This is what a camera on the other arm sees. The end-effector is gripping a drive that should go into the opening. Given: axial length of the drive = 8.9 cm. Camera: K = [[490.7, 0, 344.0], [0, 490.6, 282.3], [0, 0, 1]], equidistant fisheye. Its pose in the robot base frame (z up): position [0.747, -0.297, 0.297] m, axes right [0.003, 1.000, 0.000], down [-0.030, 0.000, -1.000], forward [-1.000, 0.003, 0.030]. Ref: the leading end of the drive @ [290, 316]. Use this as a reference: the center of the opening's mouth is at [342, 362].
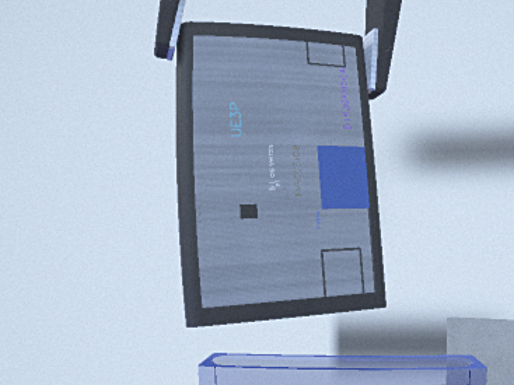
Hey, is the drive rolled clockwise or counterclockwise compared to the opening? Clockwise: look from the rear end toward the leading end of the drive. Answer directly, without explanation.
Counterclockwise
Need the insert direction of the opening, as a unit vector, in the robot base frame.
[-0.10, -0.01, -1.00]
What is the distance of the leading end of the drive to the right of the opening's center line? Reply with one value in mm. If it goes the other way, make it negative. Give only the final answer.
-13.4
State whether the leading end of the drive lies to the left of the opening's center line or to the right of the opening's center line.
Left
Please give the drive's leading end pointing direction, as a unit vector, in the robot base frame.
[-0.04, 0.08, -1.00]
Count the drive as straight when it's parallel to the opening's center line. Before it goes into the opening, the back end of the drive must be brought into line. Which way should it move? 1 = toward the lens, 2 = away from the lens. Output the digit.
1
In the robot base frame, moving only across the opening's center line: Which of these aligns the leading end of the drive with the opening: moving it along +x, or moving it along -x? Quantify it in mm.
+x, 26.4 mm
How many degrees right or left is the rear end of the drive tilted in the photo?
5° left.
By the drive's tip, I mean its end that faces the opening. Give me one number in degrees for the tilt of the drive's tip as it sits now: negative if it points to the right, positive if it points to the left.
-5°
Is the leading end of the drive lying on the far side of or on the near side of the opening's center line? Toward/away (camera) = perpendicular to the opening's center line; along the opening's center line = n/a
Far side
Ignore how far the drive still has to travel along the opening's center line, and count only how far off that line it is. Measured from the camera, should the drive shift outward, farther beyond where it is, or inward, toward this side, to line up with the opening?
Inward
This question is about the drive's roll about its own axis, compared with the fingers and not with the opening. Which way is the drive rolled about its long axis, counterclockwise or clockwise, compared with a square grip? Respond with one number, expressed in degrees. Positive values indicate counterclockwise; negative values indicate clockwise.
-2
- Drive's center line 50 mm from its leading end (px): [278, 146]
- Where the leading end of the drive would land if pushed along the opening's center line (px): [291, 340]
